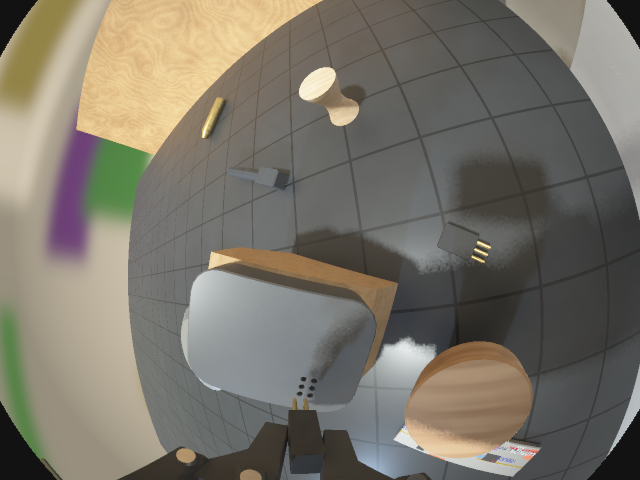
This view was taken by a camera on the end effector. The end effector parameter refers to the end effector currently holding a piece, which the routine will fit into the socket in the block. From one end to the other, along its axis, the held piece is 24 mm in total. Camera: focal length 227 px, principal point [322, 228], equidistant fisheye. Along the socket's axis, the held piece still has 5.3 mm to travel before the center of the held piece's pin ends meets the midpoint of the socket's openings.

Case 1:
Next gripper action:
Tilt the piece's rear end 7 degrees left, pivoting on its tip. Turn it 7 degrees clockwise, as seen from its rear end. Shift the piece 2.2 mm right and 4.7 mm closer to the camera. Then slide it straight in.
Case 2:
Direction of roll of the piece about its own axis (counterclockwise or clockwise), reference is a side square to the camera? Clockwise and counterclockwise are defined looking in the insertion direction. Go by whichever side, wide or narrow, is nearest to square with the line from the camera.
clockwise
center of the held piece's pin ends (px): [299, 406]
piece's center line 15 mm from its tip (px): [303, 440]
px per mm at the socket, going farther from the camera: 2.1
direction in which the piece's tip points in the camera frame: [-0.16, -0.01, 0.99]
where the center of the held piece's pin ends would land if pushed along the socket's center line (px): [299, 397]
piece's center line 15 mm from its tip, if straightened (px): [296, 439]
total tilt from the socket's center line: 7 degrees
